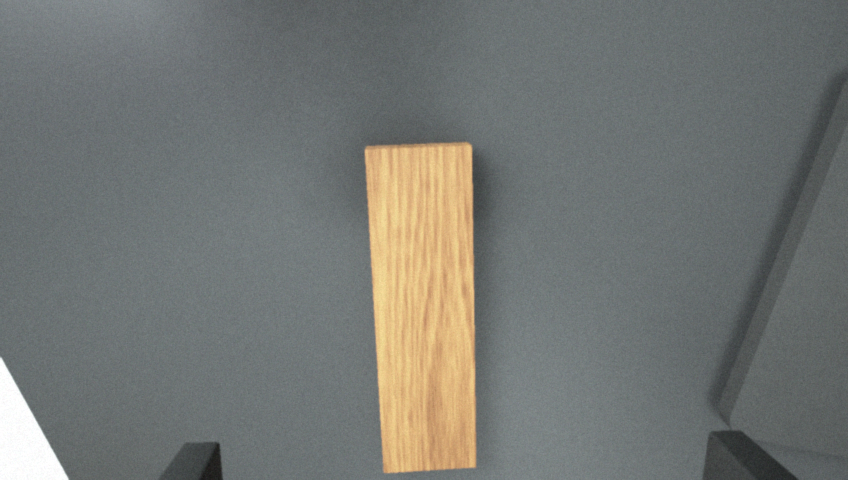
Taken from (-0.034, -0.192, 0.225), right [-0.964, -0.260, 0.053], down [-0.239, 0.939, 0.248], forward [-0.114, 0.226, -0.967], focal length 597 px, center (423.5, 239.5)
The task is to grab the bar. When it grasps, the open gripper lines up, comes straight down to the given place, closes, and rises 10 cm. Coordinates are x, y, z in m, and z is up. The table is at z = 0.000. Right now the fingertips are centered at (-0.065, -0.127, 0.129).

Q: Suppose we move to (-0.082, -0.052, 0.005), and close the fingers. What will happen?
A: It's held firmly, and lifts cleanly.
